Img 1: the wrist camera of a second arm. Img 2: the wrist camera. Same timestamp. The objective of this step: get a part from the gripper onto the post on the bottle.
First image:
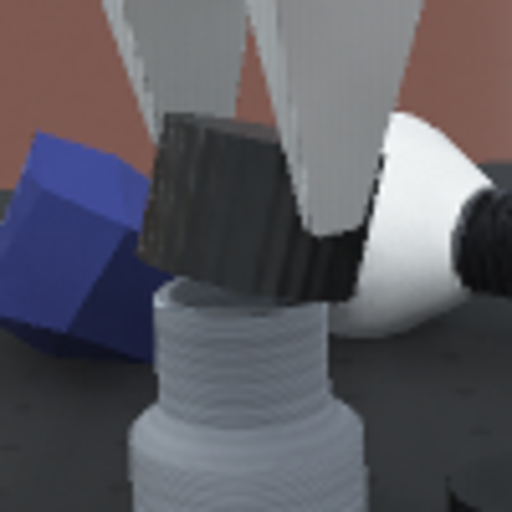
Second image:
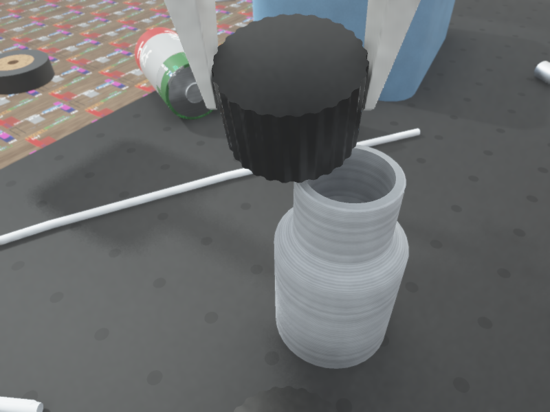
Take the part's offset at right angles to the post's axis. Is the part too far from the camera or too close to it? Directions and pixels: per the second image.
Too far from the camera, by 6.7 mm.

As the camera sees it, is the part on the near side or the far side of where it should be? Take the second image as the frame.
the far side

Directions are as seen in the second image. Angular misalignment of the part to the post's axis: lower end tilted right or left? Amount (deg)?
right, 1°

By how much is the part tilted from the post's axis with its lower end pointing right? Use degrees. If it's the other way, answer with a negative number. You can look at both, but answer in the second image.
1

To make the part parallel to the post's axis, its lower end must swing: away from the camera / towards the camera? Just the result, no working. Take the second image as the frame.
towards
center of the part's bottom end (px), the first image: (244, 274)
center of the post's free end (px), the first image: (238, 290)
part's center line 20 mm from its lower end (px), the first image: (273, 137)
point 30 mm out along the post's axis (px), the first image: (230, 96)
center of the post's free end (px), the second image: (349, 173)
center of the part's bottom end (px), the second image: (292, 130)
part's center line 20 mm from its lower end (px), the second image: (289, 62)
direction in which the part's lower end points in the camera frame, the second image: [0.06, 0.54, 0.84]
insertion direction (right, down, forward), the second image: [0.01, 0.75, 0.67]
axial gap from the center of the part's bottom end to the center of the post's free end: 6.9 mm
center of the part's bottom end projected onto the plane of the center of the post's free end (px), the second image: (291, 153)
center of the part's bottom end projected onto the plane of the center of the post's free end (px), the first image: (246, 320)

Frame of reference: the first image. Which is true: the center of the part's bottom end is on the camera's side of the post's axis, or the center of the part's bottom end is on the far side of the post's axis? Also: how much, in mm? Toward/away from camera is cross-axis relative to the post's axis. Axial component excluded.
camera's side, 15.9 mm

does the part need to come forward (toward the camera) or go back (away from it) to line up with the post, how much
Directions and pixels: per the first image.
back, 15.9 mm
